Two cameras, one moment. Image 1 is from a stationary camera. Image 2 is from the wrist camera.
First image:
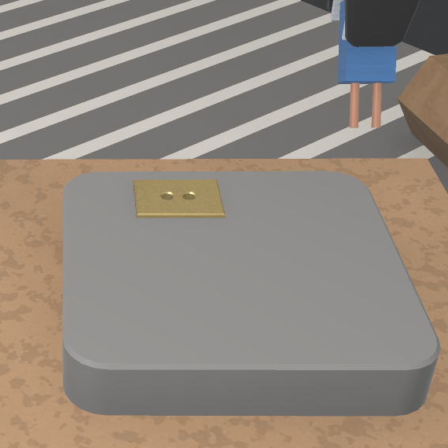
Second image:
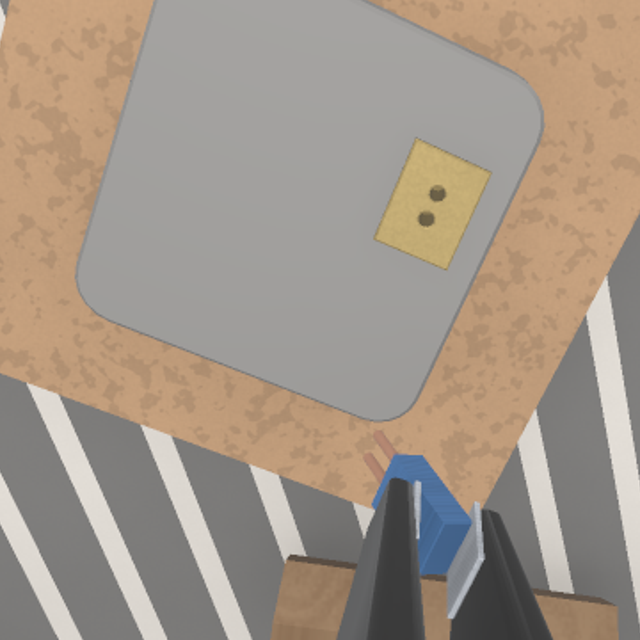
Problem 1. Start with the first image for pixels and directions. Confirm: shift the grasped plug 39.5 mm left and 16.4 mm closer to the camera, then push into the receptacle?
Not yet. Tilt the grasped plug's rear end 7° right and 30° closer to the camera, pivoting on its tip. Then make that move, and slide it straight in.
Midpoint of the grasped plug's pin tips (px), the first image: (364, 127)
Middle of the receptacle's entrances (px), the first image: (178, 195)
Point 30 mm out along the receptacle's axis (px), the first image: (187, 79)
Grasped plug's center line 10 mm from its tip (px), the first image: (366, 83)
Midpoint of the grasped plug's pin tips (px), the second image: (372, 445)
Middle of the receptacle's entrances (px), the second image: (431, 207)
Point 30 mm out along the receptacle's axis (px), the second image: (430, 252)
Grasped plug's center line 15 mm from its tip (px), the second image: (408, 496)
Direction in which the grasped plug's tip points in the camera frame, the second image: [-0.49, -0.54, 0.69]
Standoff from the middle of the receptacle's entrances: 14.2 mm
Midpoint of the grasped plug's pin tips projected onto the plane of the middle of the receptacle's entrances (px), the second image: (377, 412)
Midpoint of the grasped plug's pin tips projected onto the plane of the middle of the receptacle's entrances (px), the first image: (354, 180)
